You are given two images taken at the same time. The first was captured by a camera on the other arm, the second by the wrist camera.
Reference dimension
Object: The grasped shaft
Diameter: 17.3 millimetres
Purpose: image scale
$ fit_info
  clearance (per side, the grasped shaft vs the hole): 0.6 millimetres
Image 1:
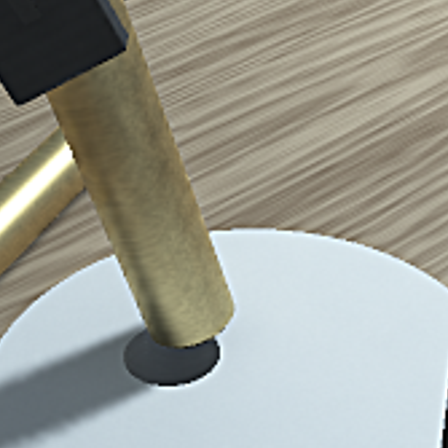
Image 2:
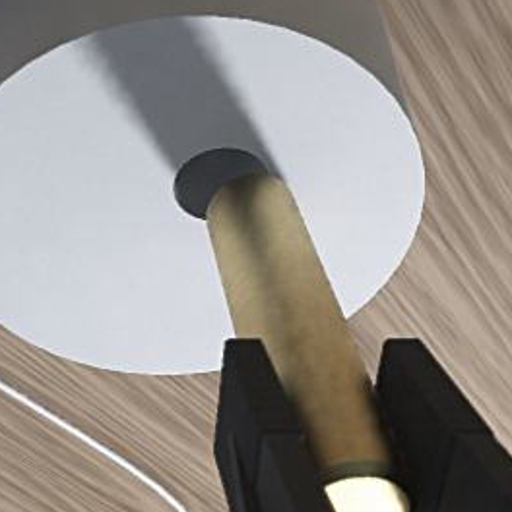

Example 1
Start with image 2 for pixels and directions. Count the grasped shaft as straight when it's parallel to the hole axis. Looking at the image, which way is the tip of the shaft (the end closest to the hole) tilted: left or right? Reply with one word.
left

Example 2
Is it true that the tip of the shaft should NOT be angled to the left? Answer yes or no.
yes

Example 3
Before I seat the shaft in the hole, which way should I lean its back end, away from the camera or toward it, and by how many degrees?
Away from the camera, by 14 degrees.

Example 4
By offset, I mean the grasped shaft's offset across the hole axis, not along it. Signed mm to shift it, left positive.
4.9 mm

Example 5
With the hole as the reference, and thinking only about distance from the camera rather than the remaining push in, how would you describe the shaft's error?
Further from the camera than the target

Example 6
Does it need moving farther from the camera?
No.

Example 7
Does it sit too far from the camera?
Yes.
